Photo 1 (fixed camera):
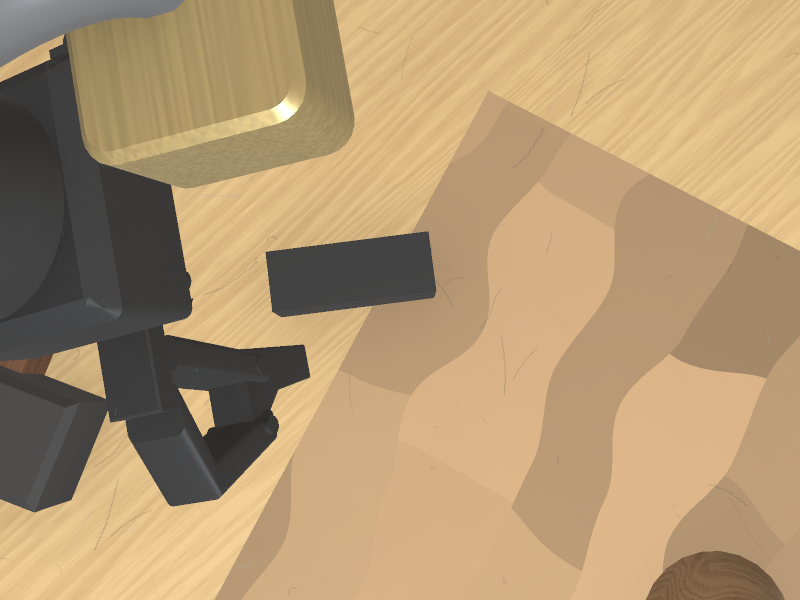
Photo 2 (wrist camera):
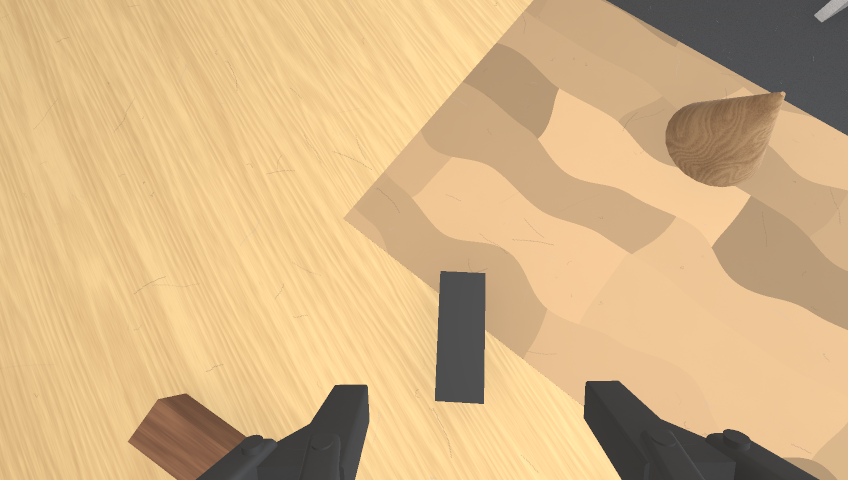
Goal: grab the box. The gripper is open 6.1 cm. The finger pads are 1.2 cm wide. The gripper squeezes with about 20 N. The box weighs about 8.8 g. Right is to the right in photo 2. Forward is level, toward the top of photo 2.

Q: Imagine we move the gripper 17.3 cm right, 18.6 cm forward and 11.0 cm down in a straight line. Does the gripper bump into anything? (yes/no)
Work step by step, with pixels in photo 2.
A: Path of the gripper's tip: (475, 402) to (710, 78)
Height above the table: 10.1 cm to -0.9 cm
After 18.0 cm, a finger hits the cone at (744, 125).
Answer: yes
